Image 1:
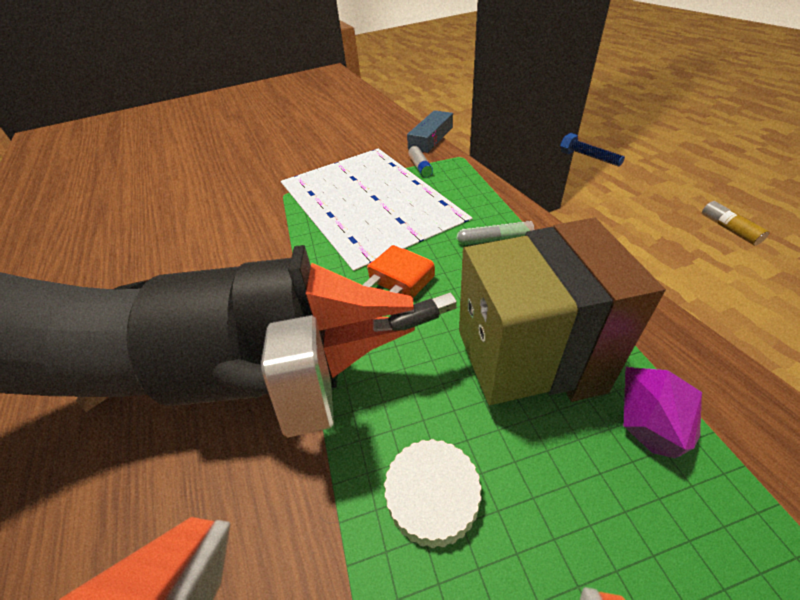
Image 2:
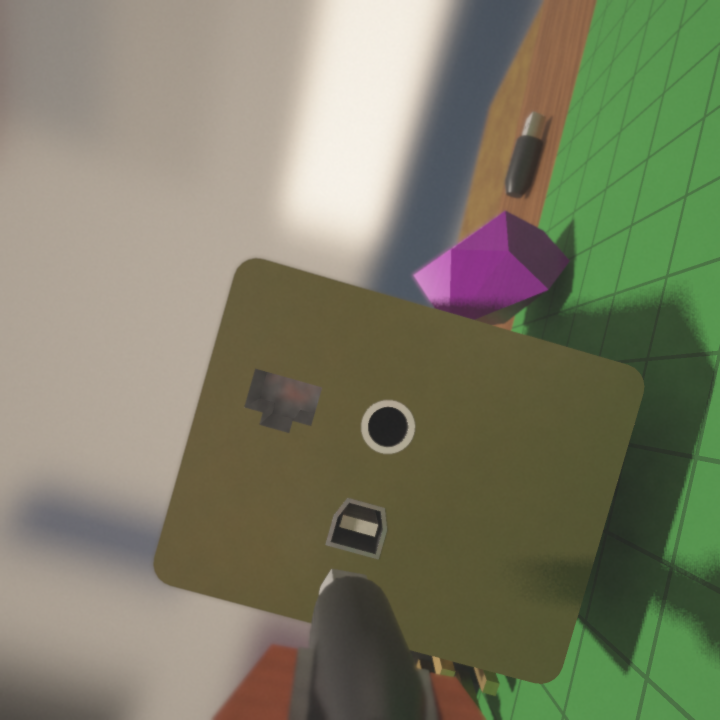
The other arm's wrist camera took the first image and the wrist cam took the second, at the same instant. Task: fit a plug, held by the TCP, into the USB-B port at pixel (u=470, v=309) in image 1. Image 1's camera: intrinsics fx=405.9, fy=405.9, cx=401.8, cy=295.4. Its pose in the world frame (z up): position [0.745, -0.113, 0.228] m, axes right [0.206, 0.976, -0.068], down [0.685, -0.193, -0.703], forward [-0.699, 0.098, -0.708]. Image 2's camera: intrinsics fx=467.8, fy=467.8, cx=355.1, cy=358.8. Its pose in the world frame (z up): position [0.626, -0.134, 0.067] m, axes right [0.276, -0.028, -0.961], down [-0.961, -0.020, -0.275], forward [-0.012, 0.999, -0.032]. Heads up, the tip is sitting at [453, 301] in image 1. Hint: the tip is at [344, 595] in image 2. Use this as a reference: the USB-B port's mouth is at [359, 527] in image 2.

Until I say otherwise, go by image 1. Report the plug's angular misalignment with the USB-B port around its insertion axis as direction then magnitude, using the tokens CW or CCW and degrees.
CCW 4
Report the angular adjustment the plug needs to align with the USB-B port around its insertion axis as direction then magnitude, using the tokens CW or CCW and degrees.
CW 4
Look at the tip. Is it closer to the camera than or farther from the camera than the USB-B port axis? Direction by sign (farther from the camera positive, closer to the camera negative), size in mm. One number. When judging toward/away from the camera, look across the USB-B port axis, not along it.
5.3
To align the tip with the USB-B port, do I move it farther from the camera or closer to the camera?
closer
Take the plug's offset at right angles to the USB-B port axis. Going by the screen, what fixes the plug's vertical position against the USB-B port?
Bring it lower
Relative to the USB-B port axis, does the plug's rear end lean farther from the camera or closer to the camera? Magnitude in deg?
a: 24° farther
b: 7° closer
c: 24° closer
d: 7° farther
b
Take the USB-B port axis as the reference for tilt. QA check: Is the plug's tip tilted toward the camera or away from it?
The tip is tilted 7° away from the camera.
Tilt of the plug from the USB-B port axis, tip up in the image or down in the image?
up
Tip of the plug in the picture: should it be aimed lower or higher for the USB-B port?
lower
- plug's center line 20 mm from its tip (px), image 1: [422, 312]
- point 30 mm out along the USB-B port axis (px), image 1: [419, 319]
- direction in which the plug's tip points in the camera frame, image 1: [0.92, -0.32, 0.22]
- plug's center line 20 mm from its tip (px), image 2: [354, 654]
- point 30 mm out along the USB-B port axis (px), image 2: [368, 631]
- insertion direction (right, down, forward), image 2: [-0.03, -0.02, 1.00]
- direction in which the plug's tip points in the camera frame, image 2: [-0.08, 0.16, 0.98]
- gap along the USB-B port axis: 7.6 mm
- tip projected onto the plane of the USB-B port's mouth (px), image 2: [344, 572]
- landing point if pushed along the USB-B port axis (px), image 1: [466, 298]
